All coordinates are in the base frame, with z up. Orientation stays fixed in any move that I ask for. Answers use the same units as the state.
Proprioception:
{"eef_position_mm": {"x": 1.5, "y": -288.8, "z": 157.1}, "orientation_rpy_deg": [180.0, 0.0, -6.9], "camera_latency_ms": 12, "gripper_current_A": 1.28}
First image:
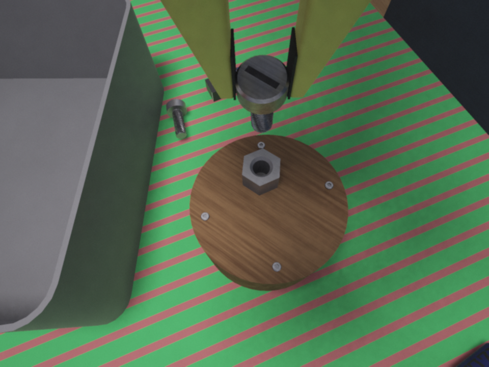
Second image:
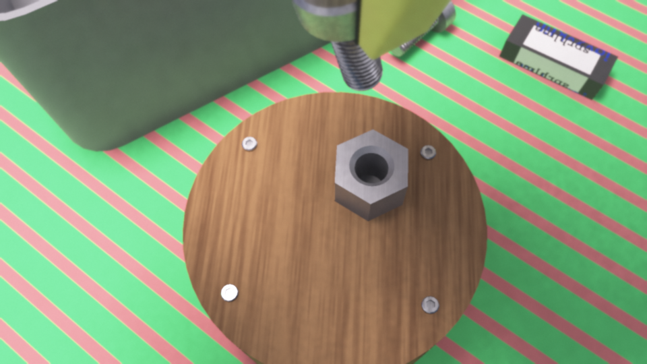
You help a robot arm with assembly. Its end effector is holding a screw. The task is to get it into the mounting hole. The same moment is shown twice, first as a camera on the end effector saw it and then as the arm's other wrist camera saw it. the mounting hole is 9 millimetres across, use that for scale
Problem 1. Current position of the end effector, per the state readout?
{"x": 1.5, "y": -288.8, "z": 157.1}
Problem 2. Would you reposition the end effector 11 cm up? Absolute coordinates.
{"x": 1.5, "y": -288.8, "z": 267.1}
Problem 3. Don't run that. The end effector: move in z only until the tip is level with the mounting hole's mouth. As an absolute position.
{"x": 1.5, "y": -288.8, "z": 114.5}
